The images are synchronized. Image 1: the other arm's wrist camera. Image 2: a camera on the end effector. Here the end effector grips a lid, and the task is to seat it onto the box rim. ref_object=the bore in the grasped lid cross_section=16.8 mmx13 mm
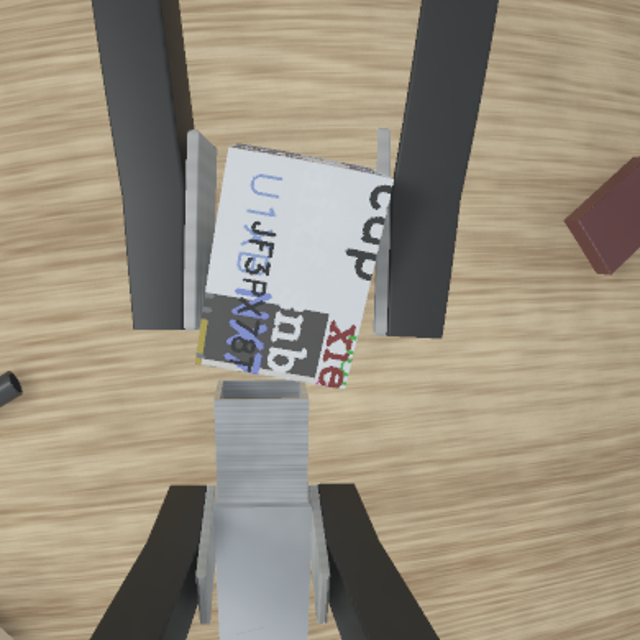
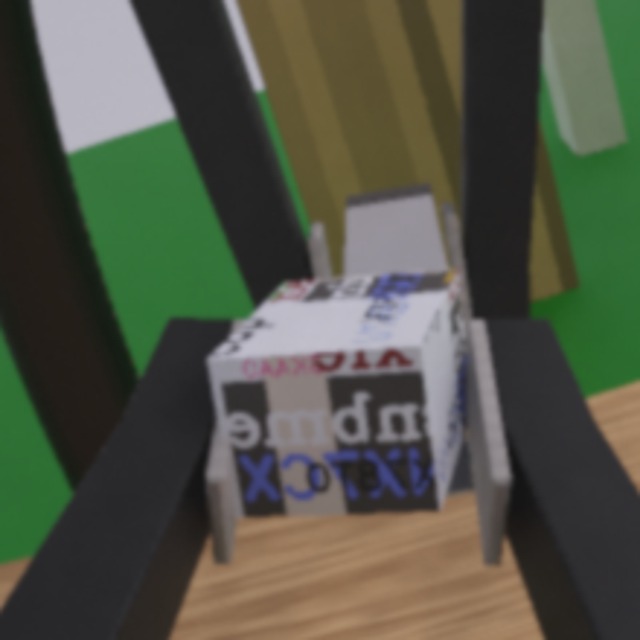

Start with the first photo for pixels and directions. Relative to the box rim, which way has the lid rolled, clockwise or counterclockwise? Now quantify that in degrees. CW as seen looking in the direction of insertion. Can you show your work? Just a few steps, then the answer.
Across its leading end, its midline runs from [201, 344] to [339, 368]
Matched to the box rim, that would run from [201, 344] to [339, 367]
So it's rolled about 1° clockwise
Final answer: Clockwise, 1°

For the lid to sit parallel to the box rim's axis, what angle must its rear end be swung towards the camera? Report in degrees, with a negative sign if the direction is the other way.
-6

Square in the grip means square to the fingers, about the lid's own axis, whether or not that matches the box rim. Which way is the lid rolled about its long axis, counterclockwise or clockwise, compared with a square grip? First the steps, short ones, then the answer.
Across its leading end, its midline runs from [201, 344] to [339, 368]
Square in the fingers, that would run from [203, 341] to [339, 371]
So it's rolled about 8° counterclockwise
Final answer: Counterclockwise

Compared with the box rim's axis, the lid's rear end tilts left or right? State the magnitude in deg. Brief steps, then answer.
Leading end at [271, 356]
20 mm back along its center line: [297, 219]
If it were straight, that would be at [270, 215]
The difference has a component of 26.7 px right
At about 7.41 px/mm, that's 26.7 / 7.41 = 3.6 mm
Its rear end leans asin(3.6 / 20) = 10° that way, so its leading end points left
Final answer: Right, 10°

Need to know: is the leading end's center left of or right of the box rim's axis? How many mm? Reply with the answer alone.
Right, 1.6 mm

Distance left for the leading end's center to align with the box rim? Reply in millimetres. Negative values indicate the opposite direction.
1.6

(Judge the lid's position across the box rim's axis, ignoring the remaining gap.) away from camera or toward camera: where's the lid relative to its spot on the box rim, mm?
toward camera, 22.4 mm

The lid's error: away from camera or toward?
Toward the camera.
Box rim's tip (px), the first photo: [261, 389]
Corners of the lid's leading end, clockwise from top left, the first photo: [207, 326], [335, 349], [344, 390], [194, 364]
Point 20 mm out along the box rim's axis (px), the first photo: [260, 279]
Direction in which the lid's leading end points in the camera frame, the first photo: [-0.17, 0.87, 0.46]
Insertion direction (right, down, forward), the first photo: [0.01, 0.93, 0.37]
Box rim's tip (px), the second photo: [415, 461]
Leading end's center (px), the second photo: [379, 343]
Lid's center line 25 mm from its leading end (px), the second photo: [332, 422]
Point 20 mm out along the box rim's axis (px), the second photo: [422, 542]
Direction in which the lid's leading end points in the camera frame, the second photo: [0.23, -0.24, 0.94]
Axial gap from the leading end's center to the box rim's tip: 11.8 mm
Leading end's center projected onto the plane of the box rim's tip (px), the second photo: [377, 307]
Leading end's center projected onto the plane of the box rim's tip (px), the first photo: [271, 433]

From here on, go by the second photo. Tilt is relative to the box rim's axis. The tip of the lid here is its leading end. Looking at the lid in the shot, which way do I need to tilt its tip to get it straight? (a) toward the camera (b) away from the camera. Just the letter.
a
